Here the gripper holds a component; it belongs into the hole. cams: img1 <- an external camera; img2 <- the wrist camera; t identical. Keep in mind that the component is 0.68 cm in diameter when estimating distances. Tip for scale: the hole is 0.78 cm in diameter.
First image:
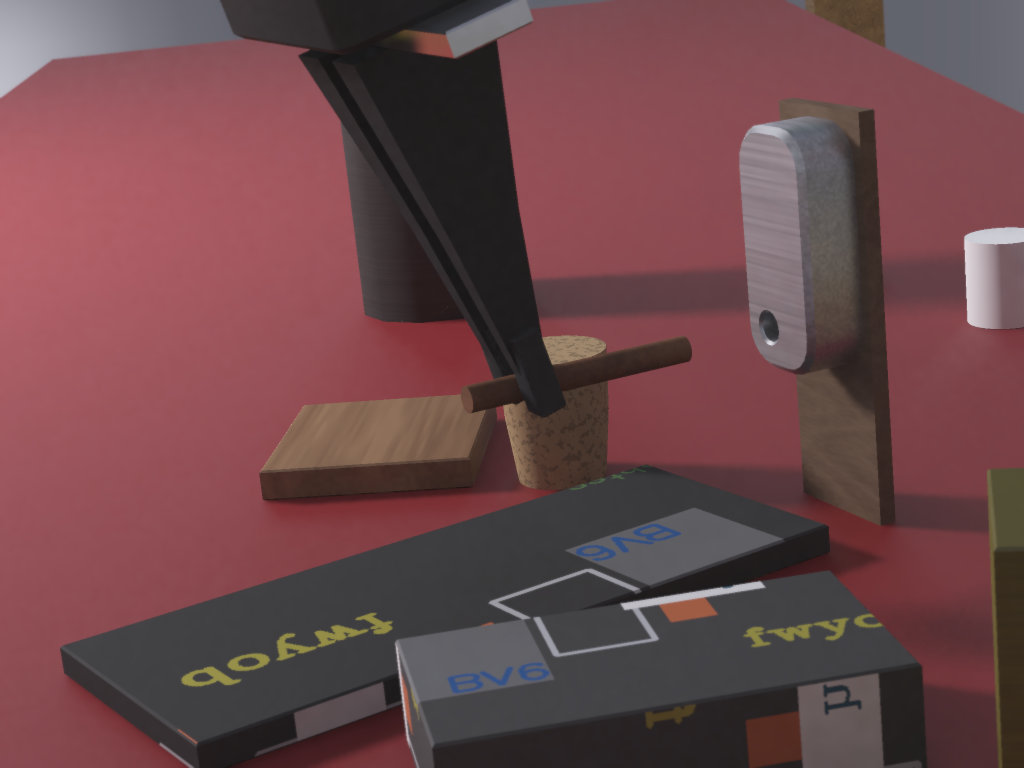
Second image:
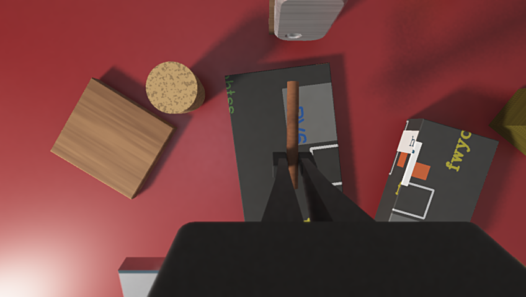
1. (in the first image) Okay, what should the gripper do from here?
It's lined up and straight, so slide it straight in.
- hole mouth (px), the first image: (768, 327)
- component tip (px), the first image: (685, 348)
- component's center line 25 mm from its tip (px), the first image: (598, 369)
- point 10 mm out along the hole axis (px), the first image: (735, 335)
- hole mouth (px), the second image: (293, 35)
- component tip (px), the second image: (293, 81)
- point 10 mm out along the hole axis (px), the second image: (293, 54)
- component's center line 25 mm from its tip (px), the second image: (292, 126)
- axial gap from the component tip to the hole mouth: 25 mm
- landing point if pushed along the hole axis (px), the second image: (293, 36)
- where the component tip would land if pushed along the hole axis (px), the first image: (769, 329)
